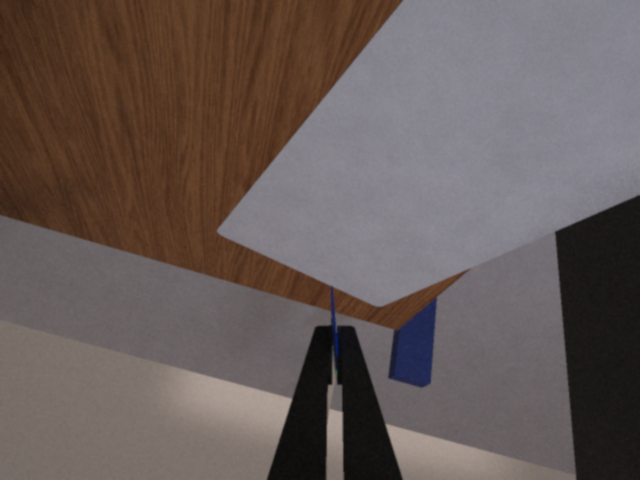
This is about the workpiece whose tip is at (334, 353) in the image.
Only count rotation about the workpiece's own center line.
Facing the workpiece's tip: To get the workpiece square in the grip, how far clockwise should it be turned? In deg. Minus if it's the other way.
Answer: -4.8

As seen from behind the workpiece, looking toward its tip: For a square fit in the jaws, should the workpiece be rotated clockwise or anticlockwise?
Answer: clockwise

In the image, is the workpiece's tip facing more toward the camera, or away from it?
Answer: away

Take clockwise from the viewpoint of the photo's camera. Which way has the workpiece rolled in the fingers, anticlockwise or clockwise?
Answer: anticlockwise

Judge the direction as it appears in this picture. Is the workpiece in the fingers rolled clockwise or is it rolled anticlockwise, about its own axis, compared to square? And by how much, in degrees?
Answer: 4.8° anticlockwise
